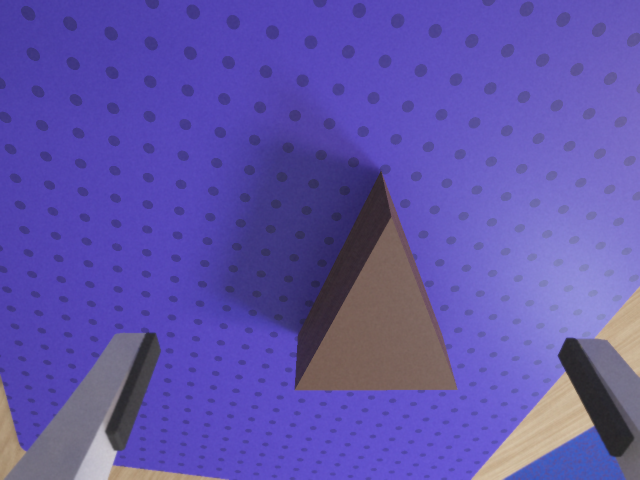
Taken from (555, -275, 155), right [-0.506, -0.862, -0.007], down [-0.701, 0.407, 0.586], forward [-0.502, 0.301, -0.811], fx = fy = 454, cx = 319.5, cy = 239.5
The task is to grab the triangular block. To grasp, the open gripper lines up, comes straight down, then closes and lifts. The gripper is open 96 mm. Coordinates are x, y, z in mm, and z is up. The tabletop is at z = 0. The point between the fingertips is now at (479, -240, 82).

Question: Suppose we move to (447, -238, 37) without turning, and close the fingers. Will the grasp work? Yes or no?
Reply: No

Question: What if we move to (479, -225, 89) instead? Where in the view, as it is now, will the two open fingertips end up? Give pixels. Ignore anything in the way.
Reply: (100, 386) and (506, 392)

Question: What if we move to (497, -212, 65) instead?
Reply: (50, 287) and (409, 292)

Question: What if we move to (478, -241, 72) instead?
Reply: (174, 311) and (548, 315)

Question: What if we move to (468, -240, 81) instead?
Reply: (189, 364) and (569, 369)

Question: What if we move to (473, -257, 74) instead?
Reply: (236, 306) and (622, 310)

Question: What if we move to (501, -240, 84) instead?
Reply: (84, 285) and (539, 291)
